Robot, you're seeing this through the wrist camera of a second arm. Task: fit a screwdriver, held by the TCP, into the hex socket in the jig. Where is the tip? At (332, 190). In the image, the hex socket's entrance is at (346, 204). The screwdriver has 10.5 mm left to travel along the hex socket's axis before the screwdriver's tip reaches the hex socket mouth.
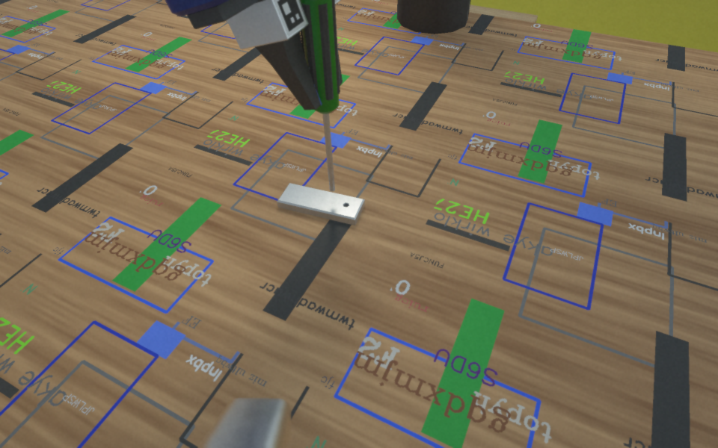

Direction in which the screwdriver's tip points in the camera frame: [0.02, 0.68, 0.73]
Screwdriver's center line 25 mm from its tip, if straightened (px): (329, 158)
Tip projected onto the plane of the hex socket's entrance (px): (333, 201)

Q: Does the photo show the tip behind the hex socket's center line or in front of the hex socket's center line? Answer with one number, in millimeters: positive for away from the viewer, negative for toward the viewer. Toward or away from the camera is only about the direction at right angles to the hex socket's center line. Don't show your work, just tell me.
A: +4

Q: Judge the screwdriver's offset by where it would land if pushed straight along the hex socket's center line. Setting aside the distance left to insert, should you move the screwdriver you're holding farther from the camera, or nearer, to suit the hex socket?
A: Nearer

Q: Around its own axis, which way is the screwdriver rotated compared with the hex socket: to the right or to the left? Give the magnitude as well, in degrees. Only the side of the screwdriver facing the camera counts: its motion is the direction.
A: Unclear from this view: somewhere between 1° right and 61° right. I'd look again from closer, or from another side.

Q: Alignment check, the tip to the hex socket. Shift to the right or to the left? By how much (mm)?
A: 8 mm right

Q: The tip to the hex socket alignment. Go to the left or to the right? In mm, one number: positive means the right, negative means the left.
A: +8

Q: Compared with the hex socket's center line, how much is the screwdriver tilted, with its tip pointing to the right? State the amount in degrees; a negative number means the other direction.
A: 0
